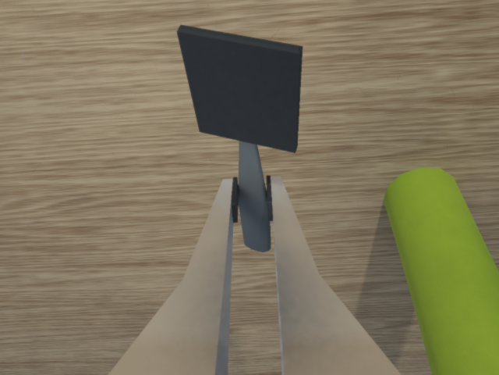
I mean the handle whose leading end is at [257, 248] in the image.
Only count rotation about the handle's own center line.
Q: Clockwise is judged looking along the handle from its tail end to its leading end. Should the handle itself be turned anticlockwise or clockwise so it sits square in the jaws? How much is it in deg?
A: Anticlockwise, 18.5°
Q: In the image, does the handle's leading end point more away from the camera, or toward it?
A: Away
